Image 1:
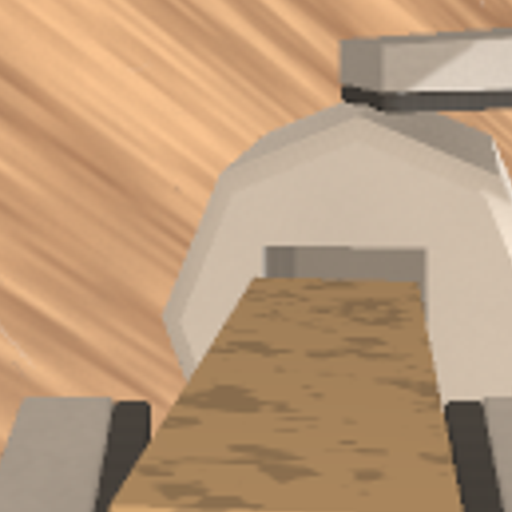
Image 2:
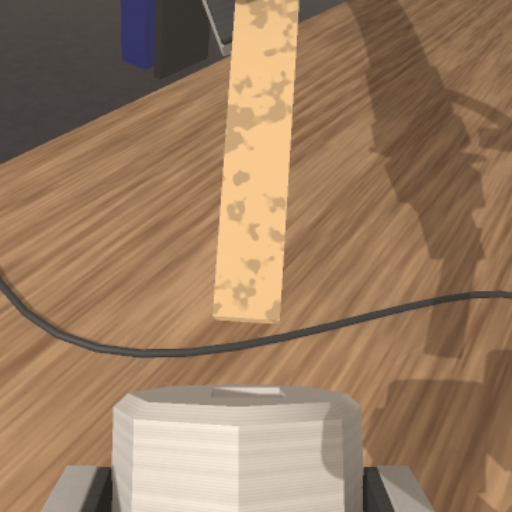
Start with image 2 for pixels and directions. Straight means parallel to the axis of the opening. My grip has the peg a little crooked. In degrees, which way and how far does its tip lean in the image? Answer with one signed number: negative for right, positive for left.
4°
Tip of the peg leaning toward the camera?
No
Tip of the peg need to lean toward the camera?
Yes
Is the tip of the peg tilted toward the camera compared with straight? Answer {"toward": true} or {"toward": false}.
{"toward": false}
